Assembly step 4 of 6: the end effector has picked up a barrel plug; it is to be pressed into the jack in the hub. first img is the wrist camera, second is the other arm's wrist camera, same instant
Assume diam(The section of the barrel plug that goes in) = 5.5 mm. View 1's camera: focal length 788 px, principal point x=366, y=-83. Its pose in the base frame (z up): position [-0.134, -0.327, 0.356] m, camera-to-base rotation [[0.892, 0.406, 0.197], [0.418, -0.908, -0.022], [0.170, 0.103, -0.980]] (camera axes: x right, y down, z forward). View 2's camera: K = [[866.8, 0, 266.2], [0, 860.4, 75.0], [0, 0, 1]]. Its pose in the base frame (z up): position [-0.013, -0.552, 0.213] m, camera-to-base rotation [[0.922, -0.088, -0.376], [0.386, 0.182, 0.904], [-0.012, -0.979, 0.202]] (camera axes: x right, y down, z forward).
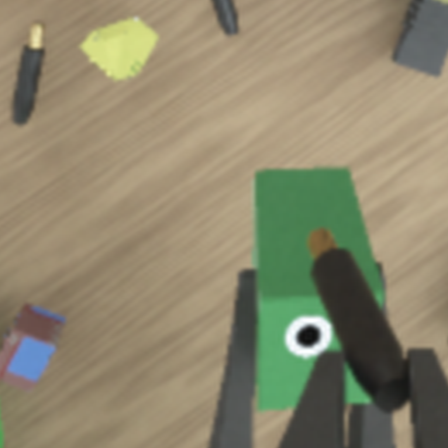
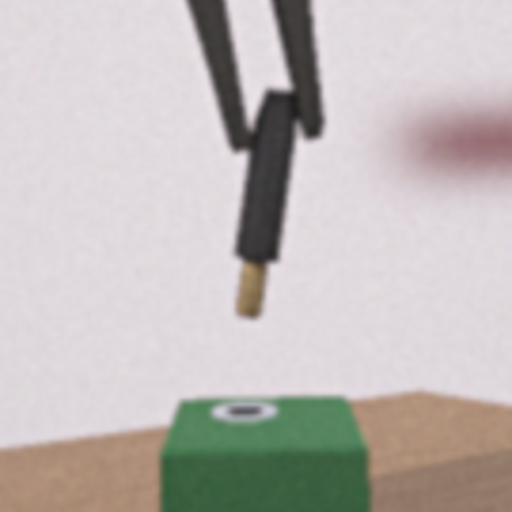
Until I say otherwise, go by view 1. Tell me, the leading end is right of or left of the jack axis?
right
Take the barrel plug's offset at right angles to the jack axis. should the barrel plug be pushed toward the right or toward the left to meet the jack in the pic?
toward the left
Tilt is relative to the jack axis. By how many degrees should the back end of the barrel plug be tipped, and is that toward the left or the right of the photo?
9°, toward the left.
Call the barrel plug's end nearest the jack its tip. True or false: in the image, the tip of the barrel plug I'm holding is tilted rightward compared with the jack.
False
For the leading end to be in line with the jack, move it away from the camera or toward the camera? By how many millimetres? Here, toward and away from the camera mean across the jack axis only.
away, 29.8 mm
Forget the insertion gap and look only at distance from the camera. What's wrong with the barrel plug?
Too close to the camera.
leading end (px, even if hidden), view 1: x=318, y=238
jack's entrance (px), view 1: x=308, y=336
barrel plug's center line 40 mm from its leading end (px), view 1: x=383, y=374
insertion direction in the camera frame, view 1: [-0.16, -0.18, 0.97]
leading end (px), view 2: x=247, y=317
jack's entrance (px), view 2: x=244, y=411
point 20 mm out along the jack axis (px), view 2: x=242, y=280
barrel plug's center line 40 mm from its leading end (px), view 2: x=277, y=112
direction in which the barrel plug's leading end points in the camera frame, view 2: [-0.14, 0.98, -0.14]
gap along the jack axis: 9.7 mm
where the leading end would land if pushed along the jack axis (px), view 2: x=248, y=369
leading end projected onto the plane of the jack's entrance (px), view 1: x=314, y=212
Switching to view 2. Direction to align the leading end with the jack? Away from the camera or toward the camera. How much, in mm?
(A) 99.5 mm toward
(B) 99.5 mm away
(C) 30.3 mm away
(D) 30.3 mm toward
D
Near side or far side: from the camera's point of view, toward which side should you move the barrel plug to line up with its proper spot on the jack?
Near side
